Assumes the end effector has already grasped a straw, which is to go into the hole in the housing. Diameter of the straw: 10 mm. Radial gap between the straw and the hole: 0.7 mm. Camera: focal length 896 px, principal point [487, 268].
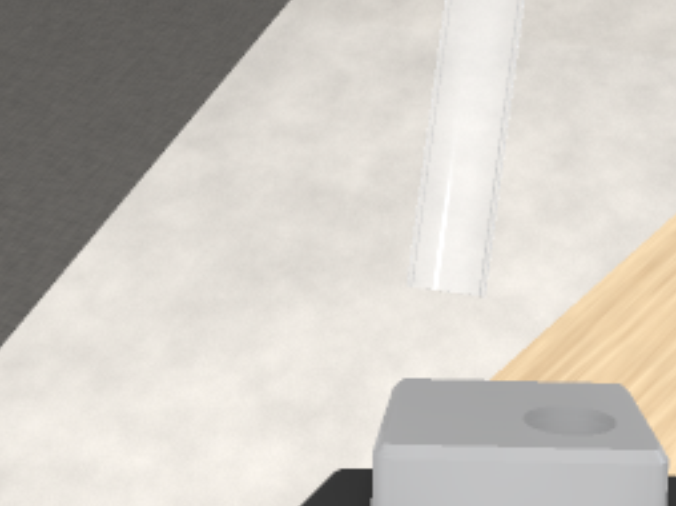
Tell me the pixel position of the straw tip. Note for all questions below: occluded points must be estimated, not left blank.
[445, 291]

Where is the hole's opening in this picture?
[569, 420]

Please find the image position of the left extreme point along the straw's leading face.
[406, 286]

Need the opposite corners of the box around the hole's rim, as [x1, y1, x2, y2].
[523, 405, 616, 435]

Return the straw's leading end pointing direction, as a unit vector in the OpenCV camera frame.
[-0.13, 0.99, -0.04]

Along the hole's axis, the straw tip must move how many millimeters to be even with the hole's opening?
14.5 mm

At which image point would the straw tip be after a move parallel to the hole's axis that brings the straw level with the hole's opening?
[443, 403]

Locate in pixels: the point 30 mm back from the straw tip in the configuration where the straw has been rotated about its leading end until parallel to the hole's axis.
[451, 45]

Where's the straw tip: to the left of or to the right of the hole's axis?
left

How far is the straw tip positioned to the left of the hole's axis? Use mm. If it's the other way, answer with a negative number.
15.8

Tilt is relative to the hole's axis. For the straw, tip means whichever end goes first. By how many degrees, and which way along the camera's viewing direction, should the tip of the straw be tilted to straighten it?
11° away from the camera

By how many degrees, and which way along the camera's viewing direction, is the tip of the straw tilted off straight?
11° toward the camera

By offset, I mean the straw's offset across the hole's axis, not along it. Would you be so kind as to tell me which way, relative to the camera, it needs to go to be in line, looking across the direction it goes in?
Toward the camera

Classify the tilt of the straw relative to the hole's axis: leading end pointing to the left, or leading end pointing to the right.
left

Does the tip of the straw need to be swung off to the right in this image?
Yes.
